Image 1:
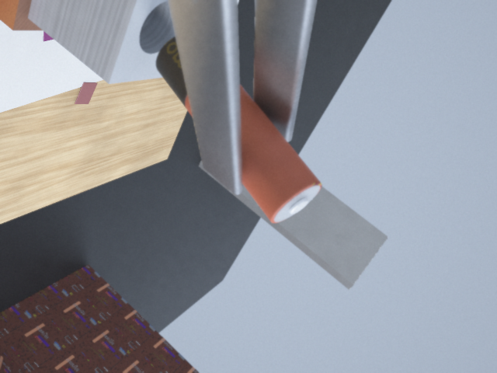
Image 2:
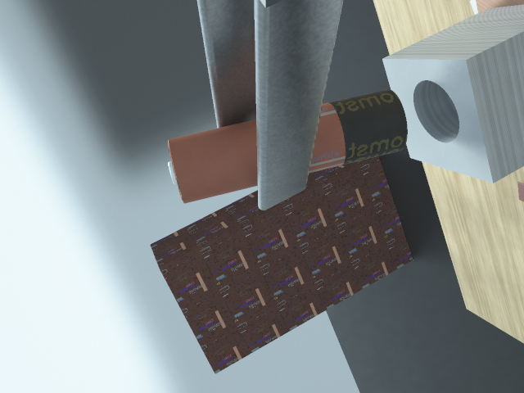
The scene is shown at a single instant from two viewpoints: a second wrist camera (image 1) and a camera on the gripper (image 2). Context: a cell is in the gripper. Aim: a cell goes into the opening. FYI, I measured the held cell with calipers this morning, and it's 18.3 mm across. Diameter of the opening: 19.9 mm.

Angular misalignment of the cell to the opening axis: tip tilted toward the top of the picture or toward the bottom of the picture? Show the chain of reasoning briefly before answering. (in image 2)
Tip at (394, 120)
50 mm back along its center line: (227, 159)
If it were straight, that would be at (243, 196)
The difference has a component of 40.9 px toward the top of the picture
At about 3.61 px/mm, that's 40.9 / 3.61 = 11.3 mm
Its back end leans asin(11.3 / 50) = 13° that way, so its tip points toward the bottom of the picture
Answer: down

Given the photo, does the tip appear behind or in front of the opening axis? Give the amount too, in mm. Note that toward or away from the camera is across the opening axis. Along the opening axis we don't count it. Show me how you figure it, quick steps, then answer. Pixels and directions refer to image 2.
Image 2: tip at (394, 120), opening at (435, 112)
Image 1: tip at (179, 53), opening at (161, 28)
Let g be the gap along the axis, d the offset away from image 2's camera, and s the offset downward in image 2
s ≈ -3.4 mm
In image 2 it looks 10.9 mm out along the axis: 0.85 g + 0.53 d + 0.01 s = 10.9
In image 1 it looks 3.2 mm across the axis (down is positive): 0.72 d - 0.69 s = 3.2
Solving: g = 12.1 mm, d = 1.2 mm
Answer: behind, 1.2 mm

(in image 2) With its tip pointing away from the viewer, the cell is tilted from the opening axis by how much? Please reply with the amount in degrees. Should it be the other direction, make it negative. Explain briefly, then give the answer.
If it were straight, the cell would be seen about 62° from end-on
It's seen about 68° from end-on
Its back end leans 68 - 62 = 6° away from the viewer, so its tip points toward the viewer
Answer: -6
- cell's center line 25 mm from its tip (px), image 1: (220, 106)
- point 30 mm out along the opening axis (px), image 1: (226, 76)
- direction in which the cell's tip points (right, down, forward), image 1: [-0.57, -0.76, 0.32]
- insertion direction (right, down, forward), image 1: [-0.75, -0.60, 0.26]
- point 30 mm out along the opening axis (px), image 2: (349, 156)
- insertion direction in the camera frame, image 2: [0.87, -0.45, 0.20]
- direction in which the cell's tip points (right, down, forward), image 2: [0.96, -0.24, 0.11]
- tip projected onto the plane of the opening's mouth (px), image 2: (428, 102)
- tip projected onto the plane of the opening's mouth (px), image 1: (153, 34)
